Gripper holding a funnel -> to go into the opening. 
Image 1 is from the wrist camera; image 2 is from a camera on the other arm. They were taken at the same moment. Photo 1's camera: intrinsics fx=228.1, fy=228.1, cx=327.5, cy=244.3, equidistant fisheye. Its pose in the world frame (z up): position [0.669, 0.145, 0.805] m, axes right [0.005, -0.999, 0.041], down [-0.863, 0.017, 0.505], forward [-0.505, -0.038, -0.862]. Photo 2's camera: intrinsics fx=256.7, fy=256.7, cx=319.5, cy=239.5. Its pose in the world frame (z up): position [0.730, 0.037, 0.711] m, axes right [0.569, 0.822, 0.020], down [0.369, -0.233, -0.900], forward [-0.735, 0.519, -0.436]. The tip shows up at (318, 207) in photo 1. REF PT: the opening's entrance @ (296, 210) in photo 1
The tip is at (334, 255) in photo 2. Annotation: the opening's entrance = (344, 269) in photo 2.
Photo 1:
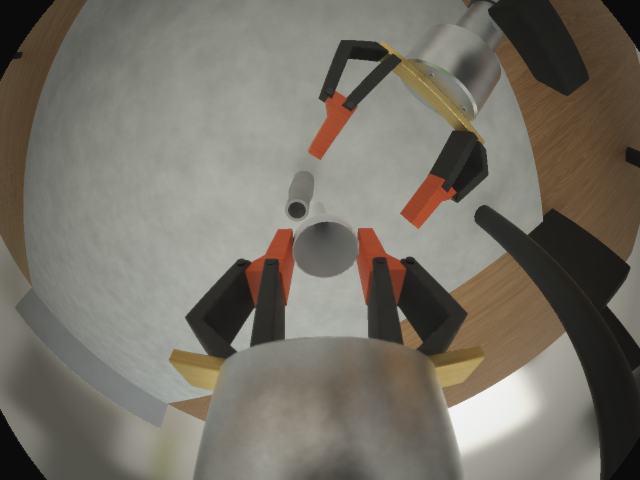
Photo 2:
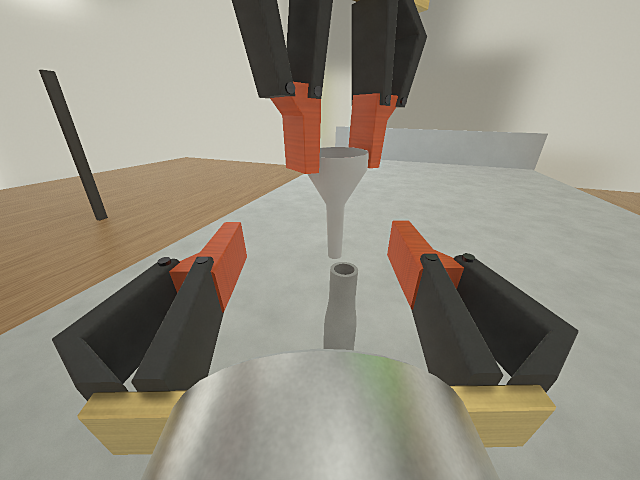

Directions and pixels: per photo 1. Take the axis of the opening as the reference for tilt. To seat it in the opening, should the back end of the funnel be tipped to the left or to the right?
left
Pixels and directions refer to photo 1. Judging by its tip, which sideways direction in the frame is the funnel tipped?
Left
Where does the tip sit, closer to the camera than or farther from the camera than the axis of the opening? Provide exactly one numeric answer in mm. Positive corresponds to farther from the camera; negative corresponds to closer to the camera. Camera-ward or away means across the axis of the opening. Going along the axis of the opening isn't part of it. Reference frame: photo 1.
-15.9
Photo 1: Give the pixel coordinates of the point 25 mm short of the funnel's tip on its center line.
(320, 218)
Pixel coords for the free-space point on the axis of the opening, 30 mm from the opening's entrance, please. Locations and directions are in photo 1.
(294, 222)
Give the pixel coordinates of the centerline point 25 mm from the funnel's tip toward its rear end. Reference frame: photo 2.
(335, 225)
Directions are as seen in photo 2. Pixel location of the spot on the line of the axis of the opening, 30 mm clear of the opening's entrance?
(346, 238)
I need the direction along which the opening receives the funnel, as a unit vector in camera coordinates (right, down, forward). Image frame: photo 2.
[-0.02, 0.90, 0.44]
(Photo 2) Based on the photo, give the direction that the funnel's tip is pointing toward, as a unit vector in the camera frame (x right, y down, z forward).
[0.02, 0.88, 0.48]
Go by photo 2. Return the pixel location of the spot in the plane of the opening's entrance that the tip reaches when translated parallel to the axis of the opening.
(333, 284)
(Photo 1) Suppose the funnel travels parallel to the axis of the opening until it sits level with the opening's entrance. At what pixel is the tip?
(318, 197)
